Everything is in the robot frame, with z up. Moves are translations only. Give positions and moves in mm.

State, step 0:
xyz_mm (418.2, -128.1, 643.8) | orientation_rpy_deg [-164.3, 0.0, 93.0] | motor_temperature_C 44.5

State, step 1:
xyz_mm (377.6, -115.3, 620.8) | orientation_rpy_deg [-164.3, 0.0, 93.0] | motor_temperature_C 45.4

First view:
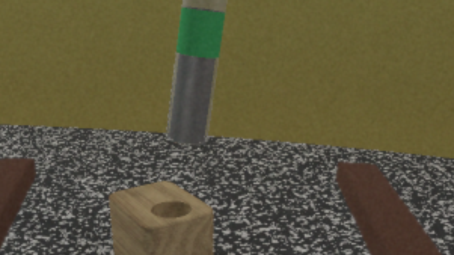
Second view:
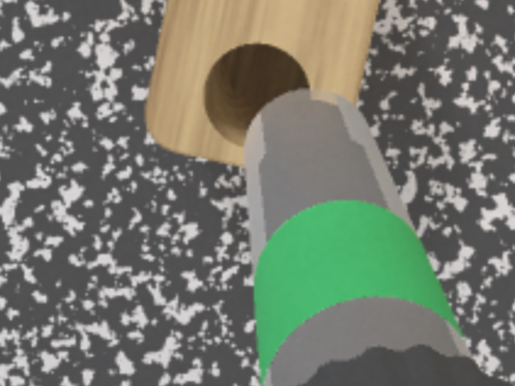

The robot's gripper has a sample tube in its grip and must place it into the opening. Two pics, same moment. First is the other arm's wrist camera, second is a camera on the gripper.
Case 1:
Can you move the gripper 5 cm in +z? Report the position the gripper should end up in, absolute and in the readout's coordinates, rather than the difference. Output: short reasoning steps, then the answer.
Now at (377.6, -115.3, 620.8)
Move by (0.0, 0.0, 50.0)
x: 377.6 + 0.0 = 377.6
y: -115.3 + 0.0 = -115.3
z: 620.8 + 50.0 = 670.8
So: (377.6, -115.3, 670.8)

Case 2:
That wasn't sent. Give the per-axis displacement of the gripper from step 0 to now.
(-40.6, 12.8, -23.0)

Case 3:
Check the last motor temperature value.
45.4 C
